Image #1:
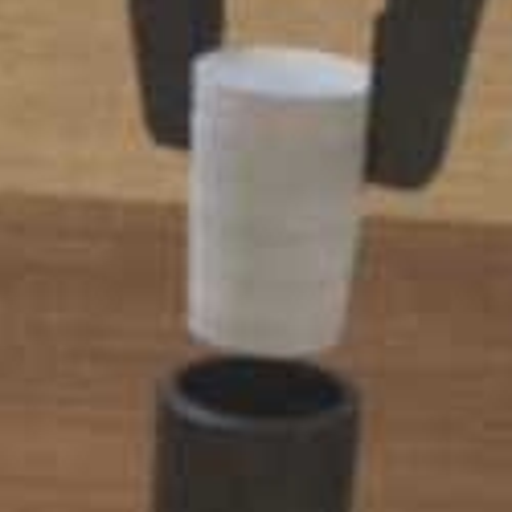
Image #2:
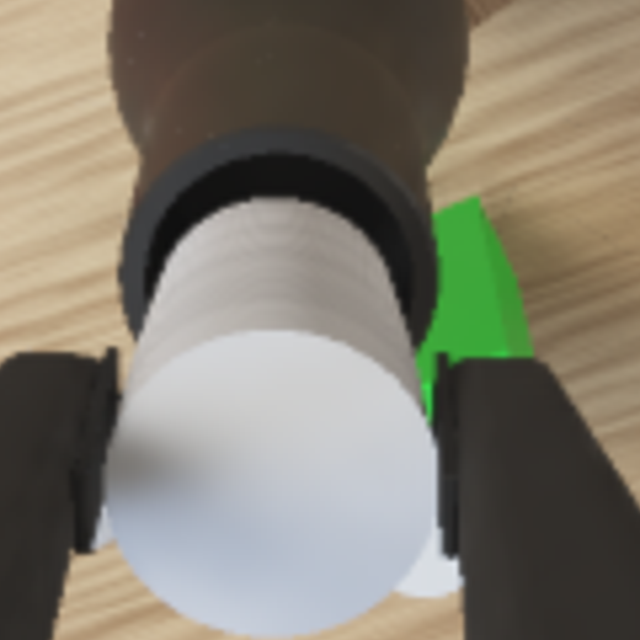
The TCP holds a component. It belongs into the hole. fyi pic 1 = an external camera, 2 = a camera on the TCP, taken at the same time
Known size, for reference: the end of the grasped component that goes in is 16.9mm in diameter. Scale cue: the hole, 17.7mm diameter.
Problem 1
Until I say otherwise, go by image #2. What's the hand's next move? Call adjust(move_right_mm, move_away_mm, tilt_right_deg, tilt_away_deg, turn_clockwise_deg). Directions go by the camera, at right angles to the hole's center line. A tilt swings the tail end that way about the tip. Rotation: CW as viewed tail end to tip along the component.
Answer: adjust(0.1, 0.2, 0, 0, 0)
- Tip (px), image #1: (265, 328)
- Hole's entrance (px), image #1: (260, 387)
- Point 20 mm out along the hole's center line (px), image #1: (275, 199)
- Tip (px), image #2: (275, 312)
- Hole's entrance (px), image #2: (279, 281)
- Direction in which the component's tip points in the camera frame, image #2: [-0.03, -0.33, 0.94]
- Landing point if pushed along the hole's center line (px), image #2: (277, 278)
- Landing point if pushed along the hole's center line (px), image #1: (260, 386)
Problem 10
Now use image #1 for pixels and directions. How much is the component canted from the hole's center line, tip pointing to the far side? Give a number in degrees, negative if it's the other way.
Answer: 0.2
